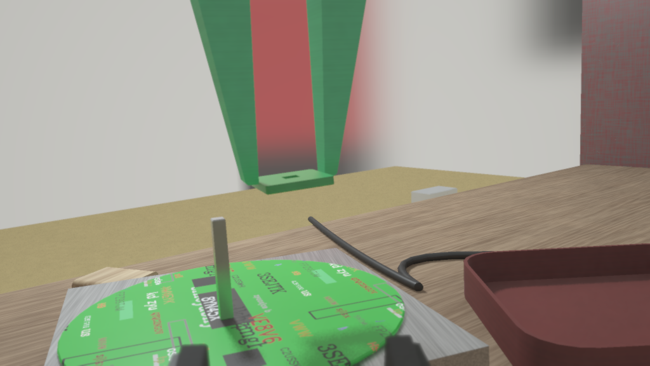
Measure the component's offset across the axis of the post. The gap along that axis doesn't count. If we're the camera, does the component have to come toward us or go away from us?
toward us
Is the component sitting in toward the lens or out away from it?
out
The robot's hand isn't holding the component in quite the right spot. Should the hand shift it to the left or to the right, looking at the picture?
It should shift it to the left.
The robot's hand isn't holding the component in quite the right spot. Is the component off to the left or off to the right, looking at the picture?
It's off to the right.
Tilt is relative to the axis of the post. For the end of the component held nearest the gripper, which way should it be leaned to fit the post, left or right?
right
